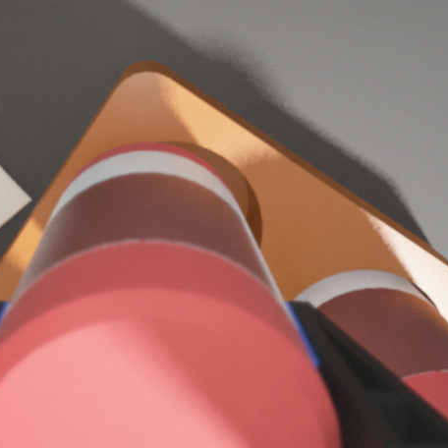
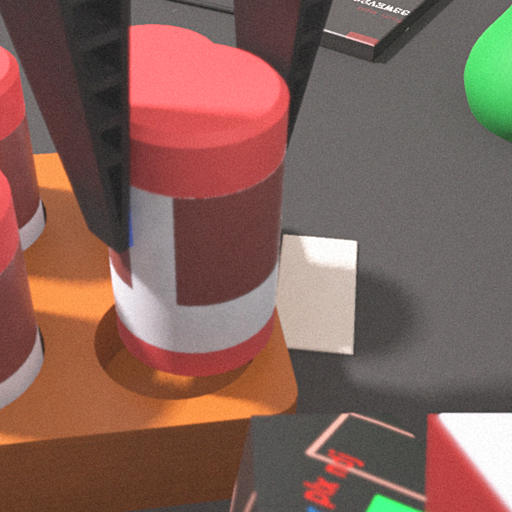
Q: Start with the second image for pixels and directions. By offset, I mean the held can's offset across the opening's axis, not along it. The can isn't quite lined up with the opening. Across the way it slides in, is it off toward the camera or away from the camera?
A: away

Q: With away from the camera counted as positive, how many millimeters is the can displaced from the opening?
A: 1.6 mm

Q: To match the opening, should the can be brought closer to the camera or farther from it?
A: Closer

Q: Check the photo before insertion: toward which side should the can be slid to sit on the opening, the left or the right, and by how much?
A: The left, 5.2 mm

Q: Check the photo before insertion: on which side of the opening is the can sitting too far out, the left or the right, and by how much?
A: The right, 5.2 mm
